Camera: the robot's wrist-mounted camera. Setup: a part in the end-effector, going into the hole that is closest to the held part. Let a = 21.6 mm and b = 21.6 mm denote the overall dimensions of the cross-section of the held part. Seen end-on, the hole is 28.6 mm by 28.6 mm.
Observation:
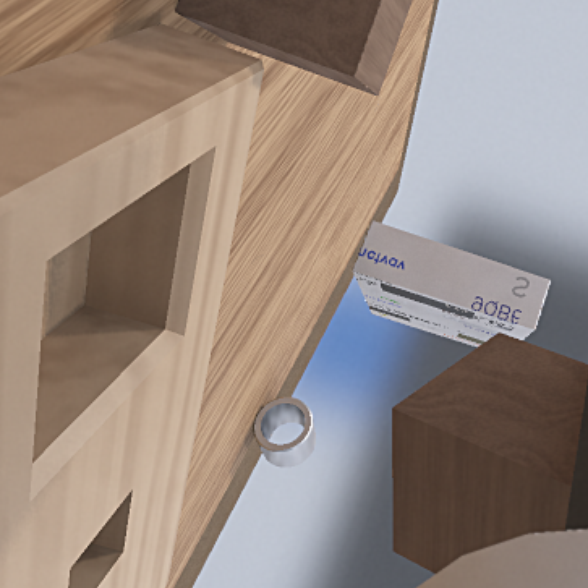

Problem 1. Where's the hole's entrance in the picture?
[131, 307]
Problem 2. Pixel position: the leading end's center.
[448, 435]
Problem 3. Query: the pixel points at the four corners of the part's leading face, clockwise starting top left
[390, 407], [498, 331], [492, 457], [392, 551]
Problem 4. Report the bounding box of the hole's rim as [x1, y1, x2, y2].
[43, 163, 206, 476]
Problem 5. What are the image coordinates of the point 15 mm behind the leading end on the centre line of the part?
[544, 477]
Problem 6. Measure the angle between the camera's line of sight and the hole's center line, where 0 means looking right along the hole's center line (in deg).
70°
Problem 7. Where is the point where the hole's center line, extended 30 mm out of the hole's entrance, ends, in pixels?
[372, 380]
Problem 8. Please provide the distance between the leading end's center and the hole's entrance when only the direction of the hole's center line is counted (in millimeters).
41.6 mm
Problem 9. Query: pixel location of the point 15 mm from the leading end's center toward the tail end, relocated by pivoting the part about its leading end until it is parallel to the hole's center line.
[554, 466]
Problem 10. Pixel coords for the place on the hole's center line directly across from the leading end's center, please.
[459, 406]
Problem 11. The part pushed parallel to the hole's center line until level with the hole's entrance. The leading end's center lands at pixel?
[127, 340]
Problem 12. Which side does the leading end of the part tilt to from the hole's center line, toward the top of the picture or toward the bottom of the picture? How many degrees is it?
up, 6°
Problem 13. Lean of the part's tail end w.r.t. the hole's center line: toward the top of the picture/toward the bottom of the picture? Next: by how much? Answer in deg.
down, 6°
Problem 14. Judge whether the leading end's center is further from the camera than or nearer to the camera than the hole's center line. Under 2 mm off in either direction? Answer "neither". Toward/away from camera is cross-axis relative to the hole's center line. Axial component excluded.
further
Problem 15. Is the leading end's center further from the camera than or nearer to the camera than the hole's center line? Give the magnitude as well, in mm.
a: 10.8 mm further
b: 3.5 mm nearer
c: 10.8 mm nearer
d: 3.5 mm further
d
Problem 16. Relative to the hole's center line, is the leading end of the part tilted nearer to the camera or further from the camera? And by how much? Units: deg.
further, 31°
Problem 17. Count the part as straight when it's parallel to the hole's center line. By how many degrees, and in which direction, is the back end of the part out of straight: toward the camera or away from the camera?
31°, toward the camera
